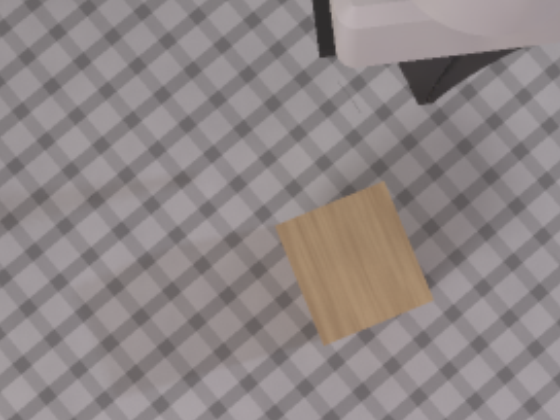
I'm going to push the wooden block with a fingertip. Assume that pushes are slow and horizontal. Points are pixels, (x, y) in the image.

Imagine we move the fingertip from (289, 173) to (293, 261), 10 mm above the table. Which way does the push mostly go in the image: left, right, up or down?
down

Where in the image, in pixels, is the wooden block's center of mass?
(353, 267)

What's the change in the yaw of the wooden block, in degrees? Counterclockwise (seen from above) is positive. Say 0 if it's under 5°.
26
